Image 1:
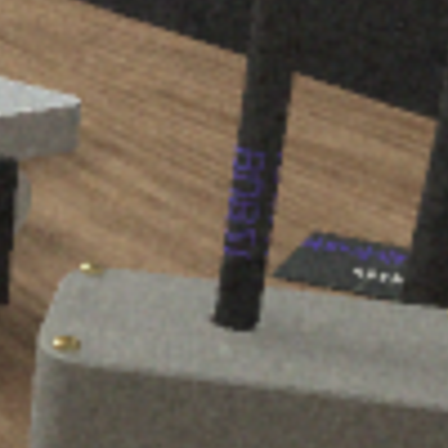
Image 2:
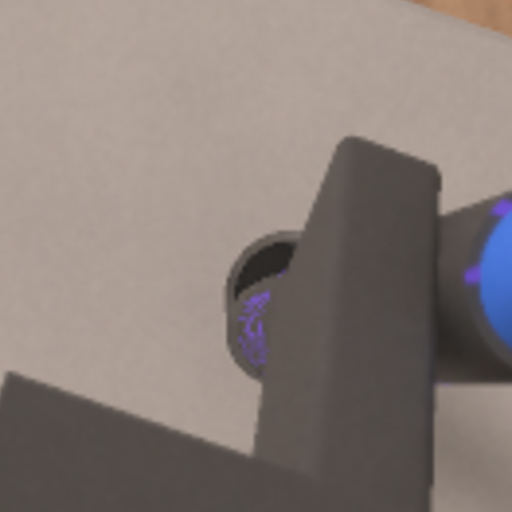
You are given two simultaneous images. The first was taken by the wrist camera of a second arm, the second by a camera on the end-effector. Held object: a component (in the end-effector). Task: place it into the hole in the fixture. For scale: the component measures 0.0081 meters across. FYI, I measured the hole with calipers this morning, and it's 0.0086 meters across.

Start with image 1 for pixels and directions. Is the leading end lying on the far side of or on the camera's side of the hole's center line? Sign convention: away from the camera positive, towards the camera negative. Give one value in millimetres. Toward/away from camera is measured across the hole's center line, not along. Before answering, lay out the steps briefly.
Leading end at (236, 324), hole at (236, 321)
Gap along the axis ≈ 0.3 mm
Pushed straight in, it lands at (235, 326)
Its miss has a component of 4.8 px towards the camera
Scale that way ≈ 1.76 px/mm
Offset = 4.8 / 1.76 = 2.7 mm
Answer: -2.7
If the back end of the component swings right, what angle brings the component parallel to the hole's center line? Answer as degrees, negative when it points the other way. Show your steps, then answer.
Leading end at (236, 324)
50 mm back along its center line: (274, 37)
If it were straight, that would be at (276, 38)
The difference has a component of 2.2 px left
At about 6.04 px/mm, that's 2.2 / 6.04 = 0.4 mm
Its back end leans asin(0.4 / 50) = 0° that way
Answer: 0
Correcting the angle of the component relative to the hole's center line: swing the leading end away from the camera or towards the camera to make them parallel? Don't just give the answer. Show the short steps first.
If it were straight, the component would be seen about 72° from end-on
It's seen about 74° from end-on
Its back end leans 74 - 72 = 2° away from the camera, so its leading end points towards the camera
Answer: Away
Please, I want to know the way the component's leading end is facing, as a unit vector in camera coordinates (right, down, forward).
[-0.10, 0.92, 0.37]
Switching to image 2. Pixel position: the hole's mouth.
(291, 297)
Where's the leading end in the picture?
(278, 331)
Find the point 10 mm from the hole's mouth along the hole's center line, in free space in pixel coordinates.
(303, 299)
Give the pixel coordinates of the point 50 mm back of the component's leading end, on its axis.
(355, 317)
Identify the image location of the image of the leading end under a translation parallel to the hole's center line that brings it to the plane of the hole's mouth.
(277, 331)
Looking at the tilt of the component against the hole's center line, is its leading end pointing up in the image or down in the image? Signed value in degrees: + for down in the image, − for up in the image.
3
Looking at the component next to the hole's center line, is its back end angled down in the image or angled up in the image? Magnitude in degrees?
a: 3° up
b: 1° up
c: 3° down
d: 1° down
a
